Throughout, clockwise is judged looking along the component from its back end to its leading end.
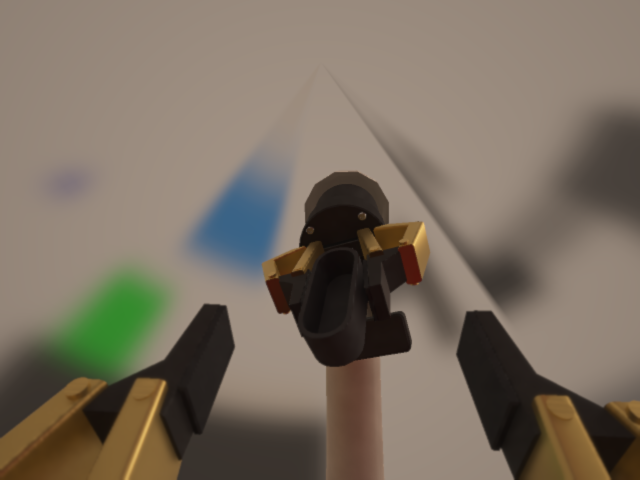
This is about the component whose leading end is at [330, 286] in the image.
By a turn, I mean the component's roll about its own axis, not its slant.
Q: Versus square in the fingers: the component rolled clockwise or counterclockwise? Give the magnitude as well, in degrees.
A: 10° counterclockwise
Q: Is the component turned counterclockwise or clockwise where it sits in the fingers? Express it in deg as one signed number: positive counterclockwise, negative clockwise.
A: 10
